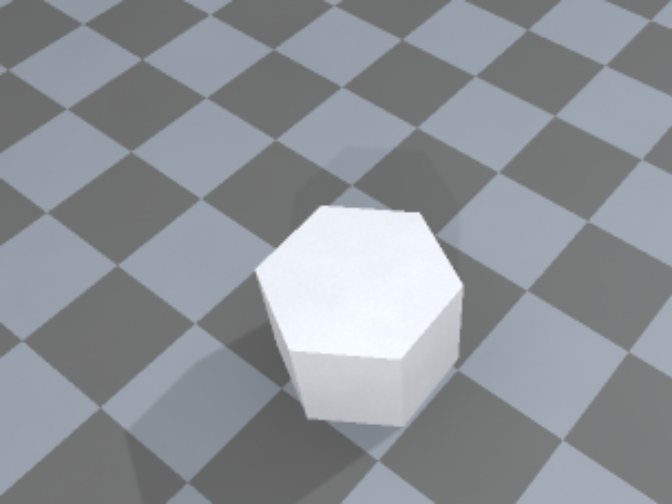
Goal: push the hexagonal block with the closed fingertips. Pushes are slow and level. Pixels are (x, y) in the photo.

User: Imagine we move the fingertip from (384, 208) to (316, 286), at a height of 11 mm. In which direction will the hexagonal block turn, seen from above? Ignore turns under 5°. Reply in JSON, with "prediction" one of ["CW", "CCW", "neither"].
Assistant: {"prediction": "CCW"}
